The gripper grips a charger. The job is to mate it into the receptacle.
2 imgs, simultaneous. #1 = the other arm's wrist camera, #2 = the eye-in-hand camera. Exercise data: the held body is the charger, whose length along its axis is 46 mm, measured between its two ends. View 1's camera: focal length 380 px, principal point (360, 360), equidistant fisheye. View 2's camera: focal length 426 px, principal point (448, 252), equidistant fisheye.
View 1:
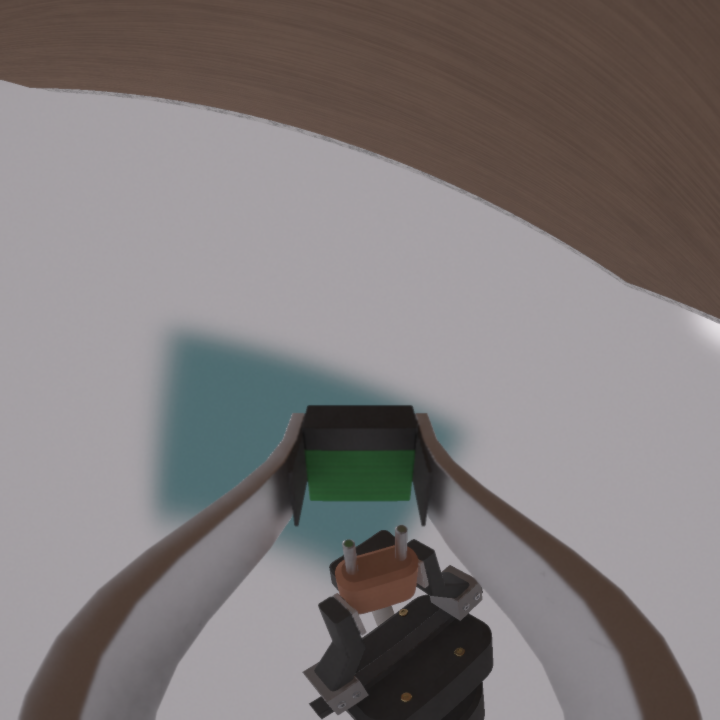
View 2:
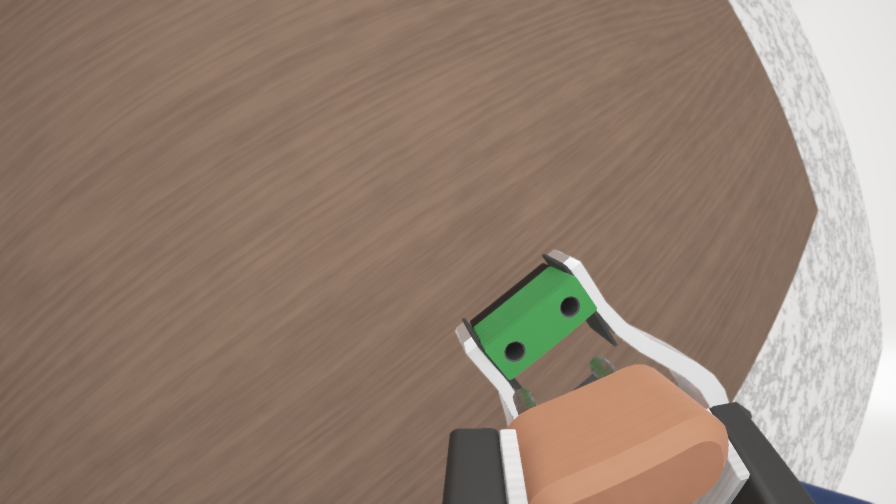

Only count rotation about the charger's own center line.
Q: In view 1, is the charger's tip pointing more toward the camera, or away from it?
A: Toward
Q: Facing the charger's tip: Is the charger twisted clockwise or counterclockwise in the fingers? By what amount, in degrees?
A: Clockwise, 22°
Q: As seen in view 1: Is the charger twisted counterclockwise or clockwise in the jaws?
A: Clockwise
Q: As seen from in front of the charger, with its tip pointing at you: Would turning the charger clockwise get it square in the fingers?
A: No
